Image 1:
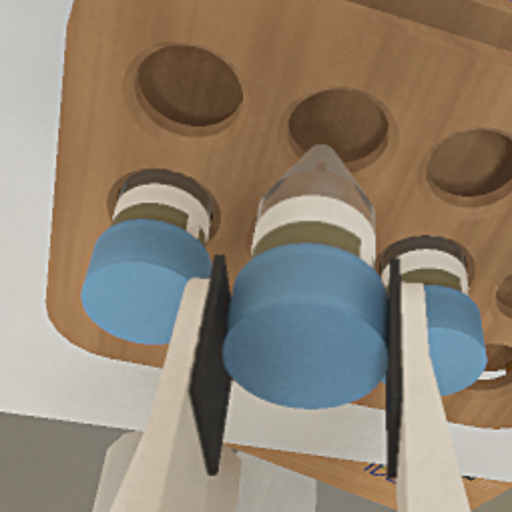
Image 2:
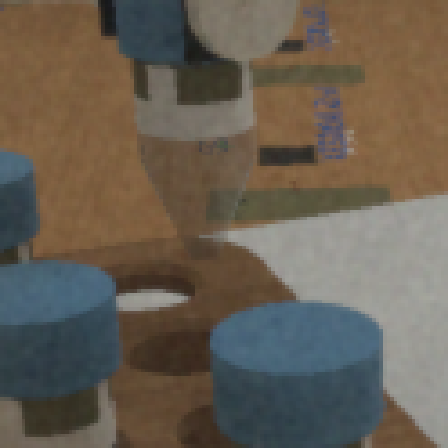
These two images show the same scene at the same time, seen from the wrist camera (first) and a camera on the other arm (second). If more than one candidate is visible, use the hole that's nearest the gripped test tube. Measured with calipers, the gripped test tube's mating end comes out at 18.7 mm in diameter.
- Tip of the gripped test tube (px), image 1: [321, 155]
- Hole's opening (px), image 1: [338, 139]
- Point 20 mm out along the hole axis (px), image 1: [337, 209]
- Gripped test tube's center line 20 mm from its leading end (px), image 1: [315, 232]
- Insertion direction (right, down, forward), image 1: [-0.01, -0.75, 0.66]
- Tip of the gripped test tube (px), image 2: [204, 255]
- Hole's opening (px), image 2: [185, 345]
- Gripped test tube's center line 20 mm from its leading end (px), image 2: [196, 138]
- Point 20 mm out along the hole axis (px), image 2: [177, 233]
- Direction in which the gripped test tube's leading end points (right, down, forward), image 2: [0.00, 0.90, 0.44]
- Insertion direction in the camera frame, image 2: [0.00, 0.89, 0.46]
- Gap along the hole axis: 13.6 mm
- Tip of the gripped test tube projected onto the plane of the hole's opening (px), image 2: [209, 329]
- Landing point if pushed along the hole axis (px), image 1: [323, 109]

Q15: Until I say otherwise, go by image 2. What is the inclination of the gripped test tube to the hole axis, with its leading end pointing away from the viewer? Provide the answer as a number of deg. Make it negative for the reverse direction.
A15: -2

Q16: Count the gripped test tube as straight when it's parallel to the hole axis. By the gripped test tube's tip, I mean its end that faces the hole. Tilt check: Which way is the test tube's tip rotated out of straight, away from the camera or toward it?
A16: The tip is rotated 2° toward the camera.

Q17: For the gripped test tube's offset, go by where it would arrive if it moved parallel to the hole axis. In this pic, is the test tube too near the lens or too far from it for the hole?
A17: Too far

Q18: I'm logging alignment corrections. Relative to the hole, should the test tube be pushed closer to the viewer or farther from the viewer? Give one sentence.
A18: It should be pushed closer to the viewer.

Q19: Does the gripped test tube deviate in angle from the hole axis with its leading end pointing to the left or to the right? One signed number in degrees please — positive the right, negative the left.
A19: 0

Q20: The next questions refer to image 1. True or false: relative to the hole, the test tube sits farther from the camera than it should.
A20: False

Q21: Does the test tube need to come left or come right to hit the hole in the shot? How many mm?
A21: Right, 2.9 mm

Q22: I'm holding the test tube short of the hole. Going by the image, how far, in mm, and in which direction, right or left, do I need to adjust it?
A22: 2.9 mm, right

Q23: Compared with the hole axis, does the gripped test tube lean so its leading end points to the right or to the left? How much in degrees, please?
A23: 1 degree right

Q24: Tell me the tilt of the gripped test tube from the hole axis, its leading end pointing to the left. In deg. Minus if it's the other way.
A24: -1
